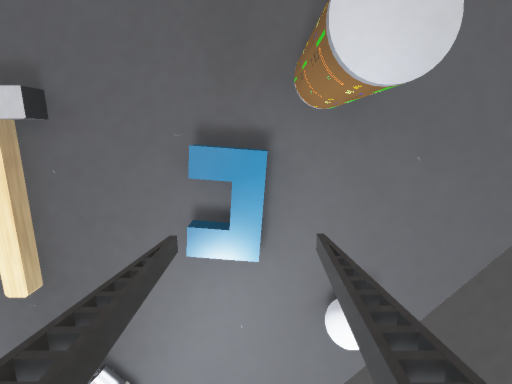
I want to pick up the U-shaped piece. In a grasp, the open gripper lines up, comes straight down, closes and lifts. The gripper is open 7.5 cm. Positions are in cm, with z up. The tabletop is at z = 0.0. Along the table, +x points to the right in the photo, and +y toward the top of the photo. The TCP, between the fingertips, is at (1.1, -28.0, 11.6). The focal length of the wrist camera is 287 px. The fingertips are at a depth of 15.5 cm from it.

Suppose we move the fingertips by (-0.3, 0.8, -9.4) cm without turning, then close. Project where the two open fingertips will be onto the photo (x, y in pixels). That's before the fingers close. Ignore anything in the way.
(205, 193) and (293, 191)

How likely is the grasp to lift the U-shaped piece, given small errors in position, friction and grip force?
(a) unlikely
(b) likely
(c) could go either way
c
